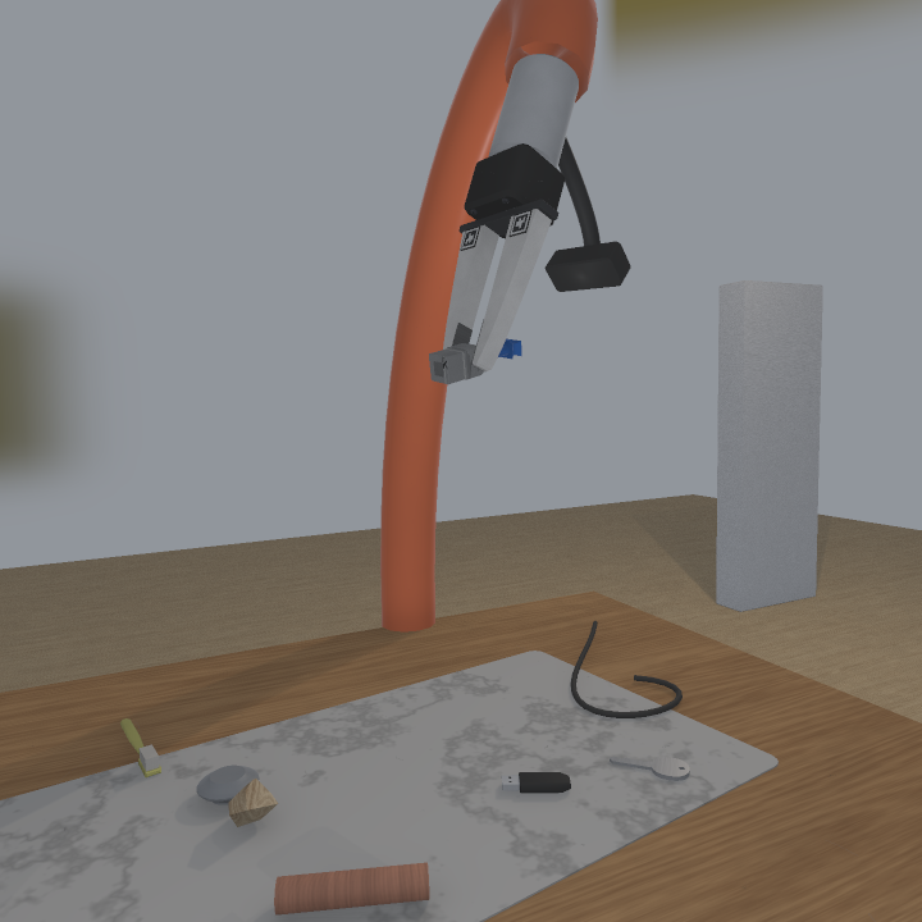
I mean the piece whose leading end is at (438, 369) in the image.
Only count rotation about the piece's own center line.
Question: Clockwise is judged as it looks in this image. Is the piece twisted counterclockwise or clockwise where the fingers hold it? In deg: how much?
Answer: Clockwise, 11°

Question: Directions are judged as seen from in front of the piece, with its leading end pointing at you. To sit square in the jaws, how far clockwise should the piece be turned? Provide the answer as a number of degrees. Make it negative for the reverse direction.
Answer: -11
